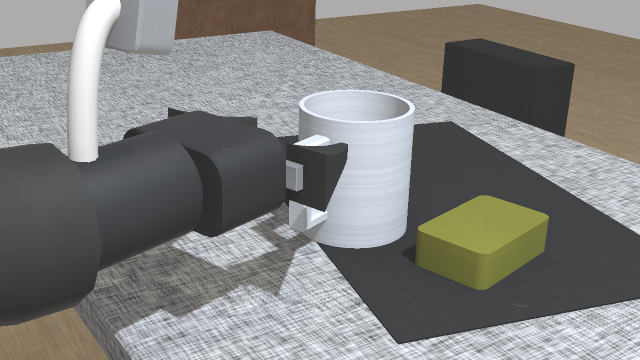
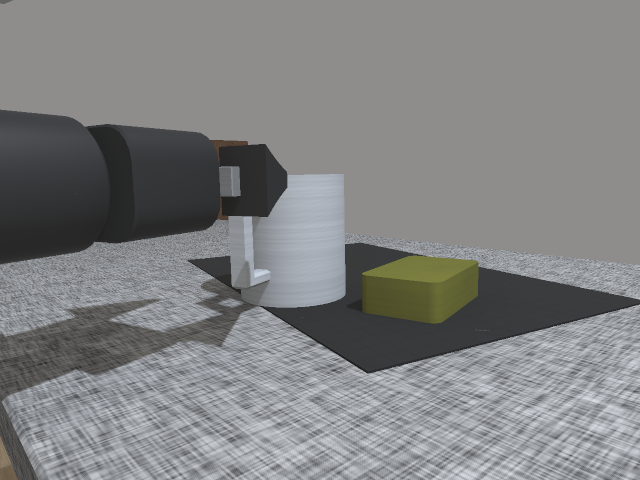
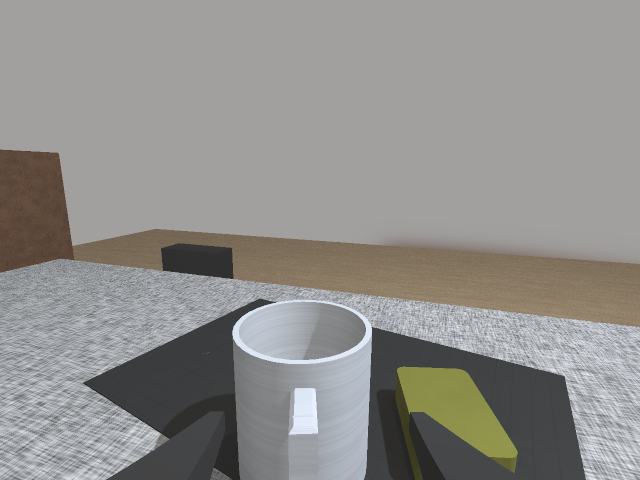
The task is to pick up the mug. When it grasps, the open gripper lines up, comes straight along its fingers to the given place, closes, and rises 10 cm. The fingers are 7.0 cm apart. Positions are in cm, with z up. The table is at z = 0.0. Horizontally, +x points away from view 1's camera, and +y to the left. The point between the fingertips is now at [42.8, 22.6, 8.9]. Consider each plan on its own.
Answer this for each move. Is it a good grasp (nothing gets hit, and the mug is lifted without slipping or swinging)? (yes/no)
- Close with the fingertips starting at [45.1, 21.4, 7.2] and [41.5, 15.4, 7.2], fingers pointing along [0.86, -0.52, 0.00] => no
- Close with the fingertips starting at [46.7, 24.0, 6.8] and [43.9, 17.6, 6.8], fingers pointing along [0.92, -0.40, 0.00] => yes
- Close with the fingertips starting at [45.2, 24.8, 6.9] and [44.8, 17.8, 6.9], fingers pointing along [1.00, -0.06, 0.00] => yes
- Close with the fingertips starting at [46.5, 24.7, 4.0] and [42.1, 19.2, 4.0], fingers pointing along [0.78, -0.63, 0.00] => yes
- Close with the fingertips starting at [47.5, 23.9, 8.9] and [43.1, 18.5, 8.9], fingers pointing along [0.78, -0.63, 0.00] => no
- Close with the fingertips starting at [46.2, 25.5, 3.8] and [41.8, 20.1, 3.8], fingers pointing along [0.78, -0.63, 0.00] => yes
